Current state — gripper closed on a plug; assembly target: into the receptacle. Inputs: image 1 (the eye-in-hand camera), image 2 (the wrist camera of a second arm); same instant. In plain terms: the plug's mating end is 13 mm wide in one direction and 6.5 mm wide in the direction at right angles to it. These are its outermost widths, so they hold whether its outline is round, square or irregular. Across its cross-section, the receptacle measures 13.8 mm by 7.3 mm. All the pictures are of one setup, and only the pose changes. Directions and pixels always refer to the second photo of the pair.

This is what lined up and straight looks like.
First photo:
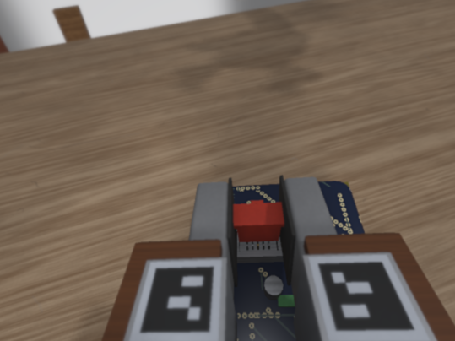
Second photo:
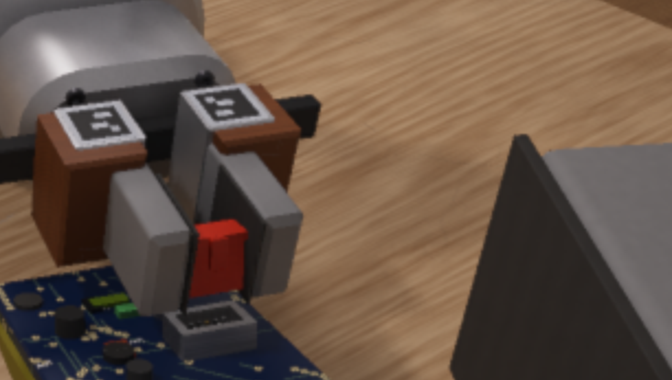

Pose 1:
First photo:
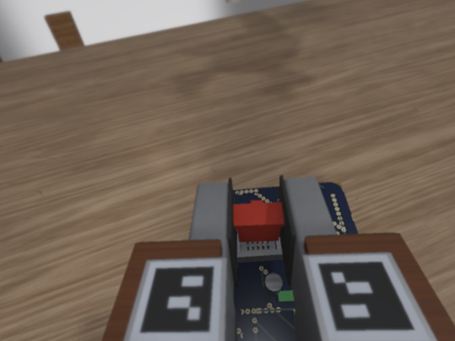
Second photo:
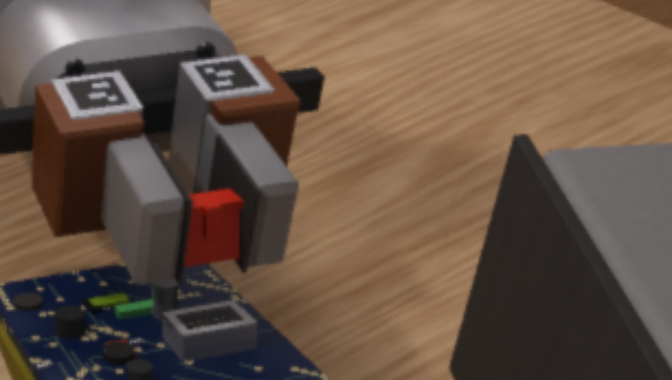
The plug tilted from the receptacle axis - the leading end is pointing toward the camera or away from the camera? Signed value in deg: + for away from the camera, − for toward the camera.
0

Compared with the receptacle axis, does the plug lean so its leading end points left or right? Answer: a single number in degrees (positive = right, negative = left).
0

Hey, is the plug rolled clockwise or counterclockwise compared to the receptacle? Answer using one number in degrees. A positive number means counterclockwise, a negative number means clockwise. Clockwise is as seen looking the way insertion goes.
-2

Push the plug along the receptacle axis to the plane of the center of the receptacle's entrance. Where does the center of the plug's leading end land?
(205, 312)

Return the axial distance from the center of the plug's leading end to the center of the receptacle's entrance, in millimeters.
14.1 mm

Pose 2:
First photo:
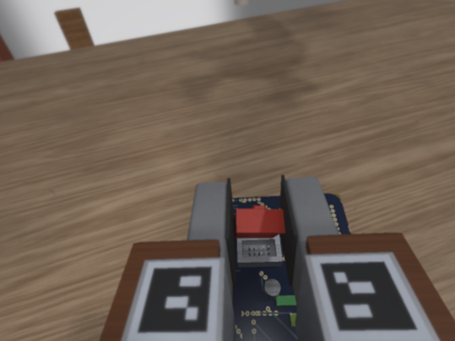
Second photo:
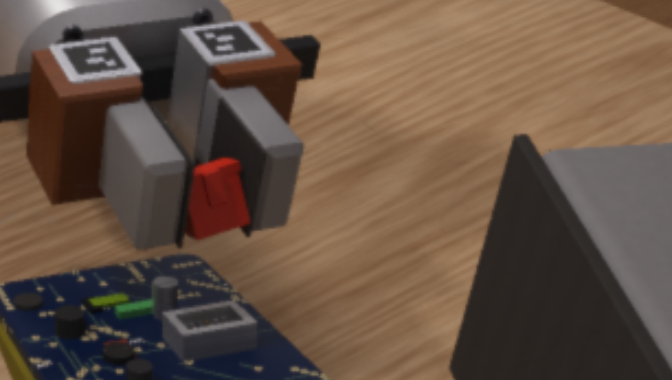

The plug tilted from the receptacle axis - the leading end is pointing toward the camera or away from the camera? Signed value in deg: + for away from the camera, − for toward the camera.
-8

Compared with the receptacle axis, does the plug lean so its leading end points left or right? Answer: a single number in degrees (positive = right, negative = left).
+14

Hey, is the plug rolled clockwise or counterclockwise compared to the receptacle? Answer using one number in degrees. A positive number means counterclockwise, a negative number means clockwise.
0

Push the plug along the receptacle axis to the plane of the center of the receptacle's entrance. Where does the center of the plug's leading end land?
(216, 314)

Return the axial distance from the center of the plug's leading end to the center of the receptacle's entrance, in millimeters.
21.4 mm

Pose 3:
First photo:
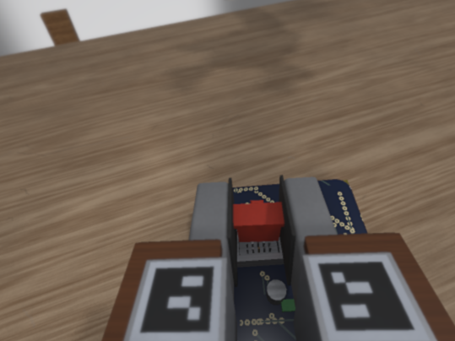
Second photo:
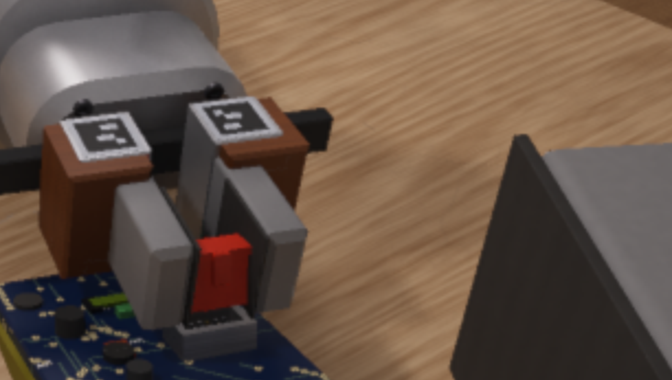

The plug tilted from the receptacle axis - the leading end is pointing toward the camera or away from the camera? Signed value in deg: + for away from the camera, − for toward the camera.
0

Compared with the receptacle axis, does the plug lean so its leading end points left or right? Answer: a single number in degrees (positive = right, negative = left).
0

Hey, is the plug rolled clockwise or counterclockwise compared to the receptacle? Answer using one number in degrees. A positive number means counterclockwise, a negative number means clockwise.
-2

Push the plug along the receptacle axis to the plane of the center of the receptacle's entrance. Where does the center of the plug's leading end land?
(213, 321)

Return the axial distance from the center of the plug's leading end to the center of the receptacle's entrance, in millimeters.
4.8 mm

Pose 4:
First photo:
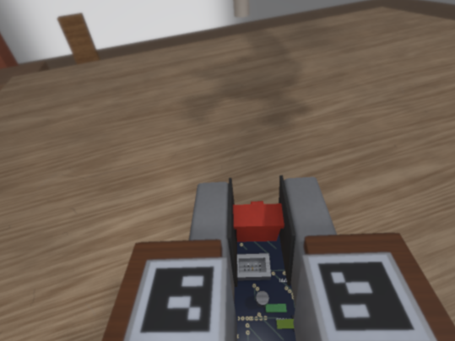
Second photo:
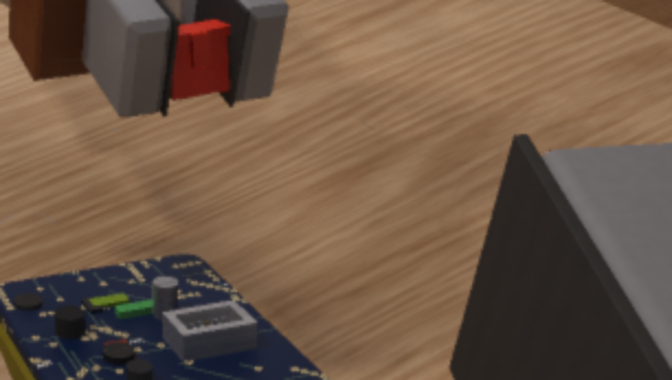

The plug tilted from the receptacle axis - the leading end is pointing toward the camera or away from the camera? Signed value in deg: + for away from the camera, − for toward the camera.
-1

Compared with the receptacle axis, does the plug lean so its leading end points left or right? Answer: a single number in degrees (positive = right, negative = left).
+3

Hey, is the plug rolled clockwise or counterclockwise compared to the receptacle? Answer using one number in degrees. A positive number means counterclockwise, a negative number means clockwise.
0

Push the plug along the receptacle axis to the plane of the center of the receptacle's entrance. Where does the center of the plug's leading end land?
(193, 310)

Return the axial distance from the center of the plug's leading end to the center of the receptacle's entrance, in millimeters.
53.3 mm

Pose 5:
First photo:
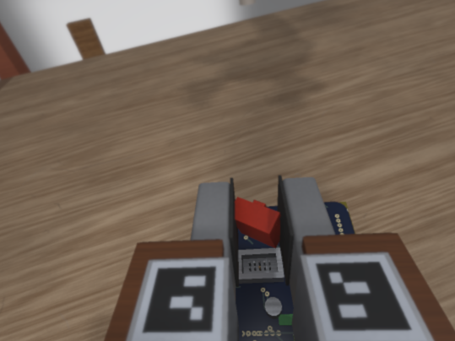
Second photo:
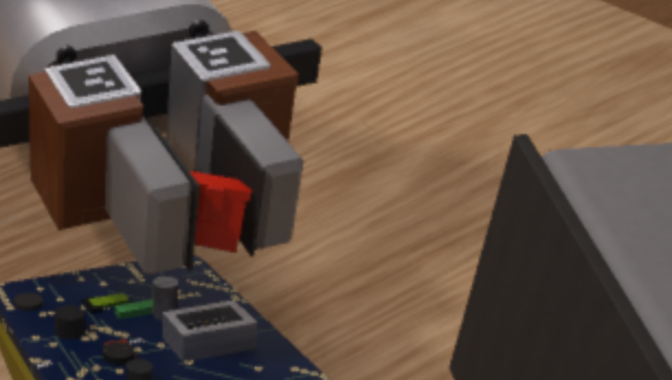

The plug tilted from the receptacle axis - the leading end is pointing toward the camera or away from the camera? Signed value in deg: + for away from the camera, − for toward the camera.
-4

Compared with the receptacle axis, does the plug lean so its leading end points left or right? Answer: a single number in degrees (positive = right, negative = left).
-8

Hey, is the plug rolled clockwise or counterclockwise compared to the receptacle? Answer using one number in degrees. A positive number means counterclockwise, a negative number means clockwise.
-31

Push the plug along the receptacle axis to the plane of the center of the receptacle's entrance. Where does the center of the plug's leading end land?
(206, 327)

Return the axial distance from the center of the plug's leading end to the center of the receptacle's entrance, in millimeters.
21.1 mm
